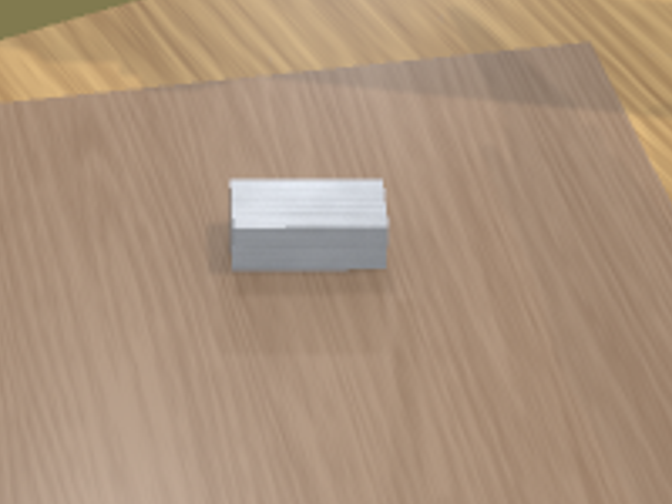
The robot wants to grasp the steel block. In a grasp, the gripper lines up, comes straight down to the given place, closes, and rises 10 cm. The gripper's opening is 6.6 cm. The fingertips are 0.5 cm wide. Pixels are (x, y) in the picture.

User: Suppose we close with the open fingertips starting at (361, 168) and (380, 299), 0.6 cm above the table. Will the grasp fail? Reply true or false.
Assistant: false
